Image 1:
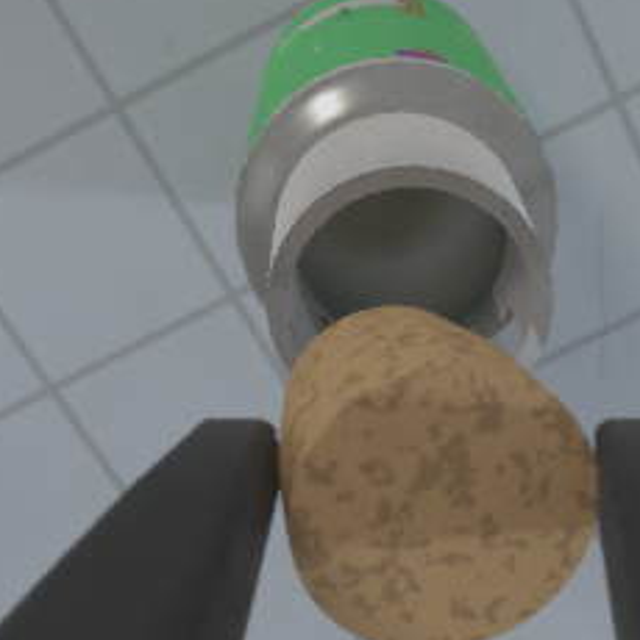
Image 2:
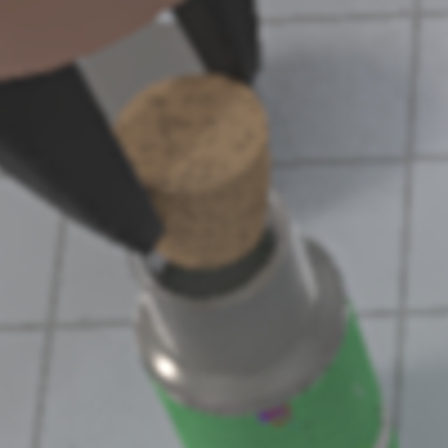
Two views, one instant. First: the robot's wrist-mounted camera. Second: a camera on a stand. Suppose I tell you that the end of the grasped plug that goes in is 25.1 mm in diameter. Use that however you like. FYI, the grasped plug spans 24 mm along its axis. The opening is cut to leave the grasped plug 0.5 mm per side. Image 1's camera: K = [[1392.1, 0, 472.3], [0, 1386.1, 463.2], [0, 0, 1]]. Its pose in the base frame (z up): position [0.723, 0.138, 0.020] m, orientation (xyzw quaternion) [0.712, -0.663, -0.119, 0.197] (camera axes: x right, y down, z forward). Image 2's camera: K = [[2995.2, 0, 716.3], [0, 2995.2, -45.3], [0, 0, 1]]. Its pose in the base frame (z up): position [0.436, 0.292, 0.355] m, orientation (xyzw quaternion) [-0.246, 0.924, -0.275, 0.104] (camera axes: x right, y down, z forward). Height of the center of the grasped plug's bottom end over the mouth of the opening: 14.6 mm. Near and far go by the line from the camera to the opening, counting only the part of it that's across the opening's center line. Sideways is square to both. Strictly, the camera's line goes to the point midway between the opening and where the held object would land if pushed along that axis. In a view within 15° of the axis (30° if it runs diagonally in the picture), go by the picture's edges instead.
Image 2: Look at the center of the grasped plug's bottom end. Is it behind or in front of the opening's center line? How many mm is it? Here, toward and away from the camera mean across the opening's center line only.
In front, 5.9 mm

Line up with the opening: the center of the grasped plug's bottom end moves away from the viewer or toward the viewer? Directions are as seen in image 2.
Away

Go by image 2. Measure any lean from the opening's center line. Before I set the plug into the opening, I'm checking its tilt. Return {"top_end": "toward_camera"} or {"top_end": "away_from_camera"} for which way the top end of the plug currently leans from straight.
{"top_end": "away_from_camera"}

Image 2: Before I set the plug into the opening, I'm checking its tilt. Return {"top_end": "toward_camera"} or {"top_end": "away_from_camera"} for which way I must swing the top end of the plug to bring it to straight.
{"top_end": "toward_camera"}

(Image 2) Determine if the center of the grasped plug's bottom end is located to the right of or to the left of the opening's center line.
Right

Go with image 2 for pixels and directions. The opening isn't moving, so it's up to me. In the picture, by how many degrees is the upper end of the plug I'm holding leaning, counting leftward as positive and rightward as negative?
-7°

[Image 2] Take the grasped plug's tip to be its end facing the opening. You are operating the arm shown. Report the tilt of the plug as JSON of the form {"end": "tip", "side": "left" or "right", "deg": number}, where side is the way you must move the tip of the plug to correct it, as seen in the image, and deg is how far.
{"end": "tip", "side": "right", "deg": 7}
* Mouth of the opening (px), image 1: (411, 307)
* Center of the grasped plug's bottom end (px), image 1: (388, 406)
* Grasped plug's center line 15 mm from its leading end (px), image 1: (422, 469)
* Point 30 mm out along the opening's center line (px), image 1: (429, 423)
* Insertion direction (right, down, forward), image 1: [-0.09, -0.44, 0.89]
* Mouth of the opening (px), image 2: (208, 236)
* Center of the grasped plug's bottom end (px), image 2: (208, 220)
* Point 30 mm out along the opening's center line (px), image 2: (174, 153)
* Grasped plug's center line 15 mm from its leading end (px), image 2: (197, 167)
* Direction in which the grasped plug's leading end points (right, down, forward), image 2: [0.00, 0.69, 0.73]
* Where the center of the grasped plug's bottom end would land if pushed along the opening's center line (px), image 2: (223, 259)
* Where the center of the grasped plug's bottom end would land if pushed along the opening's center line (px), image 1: (383, 352)

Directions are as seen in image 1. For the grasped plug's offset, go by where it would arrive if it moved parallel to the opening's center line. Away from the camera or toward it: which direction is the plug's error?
Away from the camera.
